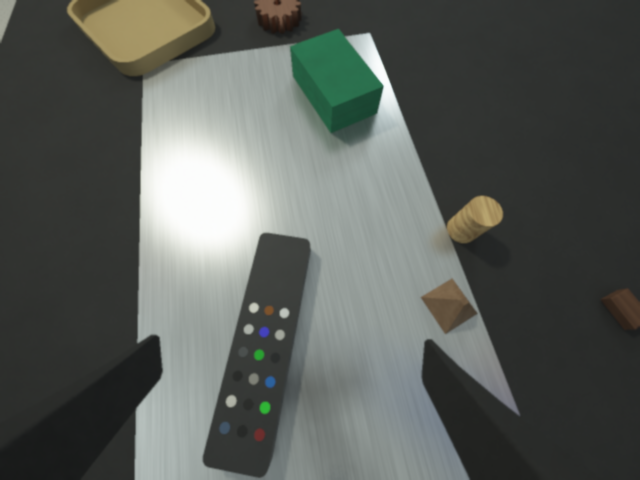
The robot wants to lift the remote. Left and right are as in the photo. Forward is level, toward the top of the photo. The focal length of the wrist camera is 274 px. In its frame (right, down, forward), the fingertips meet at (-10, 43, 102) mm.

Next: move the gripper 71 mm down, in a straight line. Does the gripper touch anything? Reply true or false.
false
